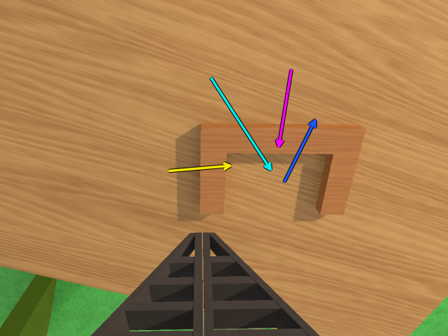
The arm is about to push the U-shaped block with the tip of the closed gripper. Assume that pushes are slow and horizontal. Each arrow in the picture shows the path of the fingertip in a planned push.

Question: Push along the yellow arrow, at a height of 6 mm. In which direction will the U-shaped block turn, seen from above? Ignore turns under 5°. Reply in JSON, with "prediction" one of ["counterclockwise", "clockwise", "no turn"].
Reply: {"prediction": "no turn"}
